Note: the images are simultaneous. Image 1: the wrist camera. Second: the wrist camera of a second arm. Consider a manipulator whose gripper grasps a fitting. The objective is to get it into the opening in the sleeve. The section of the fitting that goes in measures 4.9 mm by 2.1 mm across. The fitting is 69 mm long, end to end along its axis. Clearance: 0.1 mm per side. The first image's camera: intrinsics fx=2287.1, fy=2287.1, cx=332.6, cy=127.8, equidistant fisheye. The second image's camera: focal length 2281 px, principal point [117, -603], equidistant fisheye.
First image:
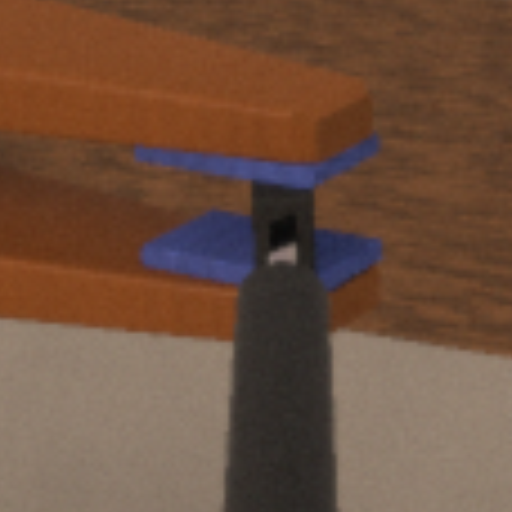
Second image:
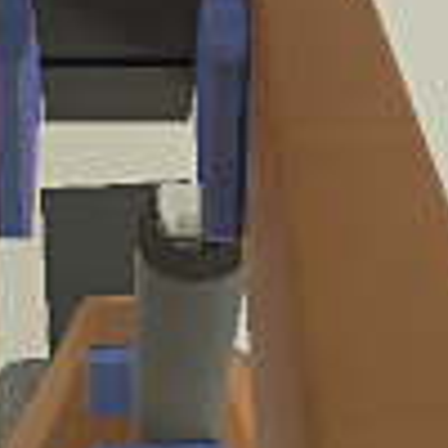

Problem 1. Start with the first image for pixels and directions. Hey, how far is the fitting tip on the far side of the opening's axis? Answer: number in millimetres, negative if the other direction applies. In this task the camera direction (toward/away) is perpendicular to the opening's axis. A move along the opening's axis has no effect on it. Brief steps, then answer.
The first image: tip at [283, 273], opening at [283, 243]
The second image: tip at [198, 196], opening at [117, 82]
Let g be the gap along the axis, d the offset away from the first image's camera, and s the offset to the right in the first image
s ≈ 0.0 mm
In the first image it looks 2.3 mm out along the axis: 0.34 g + 0.94 d = 2.3
In the second image it looks 5.1 mm across the axis (right is positive): -1.0 d - 0.06 s = 5.1
Solving: g = 20.9 mm, d = -5.1 mm
So: -5.1
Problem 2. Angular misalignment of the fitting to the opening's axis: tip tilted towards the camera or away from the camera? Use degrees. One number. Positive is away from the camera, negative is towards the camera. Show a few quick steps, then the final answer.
If it were straight, the fitting would be seen about 21° from end-on
It's seen about 21° from end-on
Its rear end leans 21 - 21 = 0°
So: 0
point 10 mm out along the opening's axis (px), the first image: [283, 286]
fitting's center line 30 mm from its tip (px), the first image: [281, 444]
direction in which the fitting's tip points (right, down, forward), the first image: [-0.02, -0.30, 0.95]
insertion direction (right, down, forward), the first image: [-0.02, -0.30, 0.95]
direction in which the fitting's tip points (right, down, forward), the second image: [0.00, -0.63, -0.78]
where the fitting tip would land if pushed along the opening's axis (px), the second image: [210, 76]
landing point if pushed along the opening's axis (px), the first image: [284, 185]
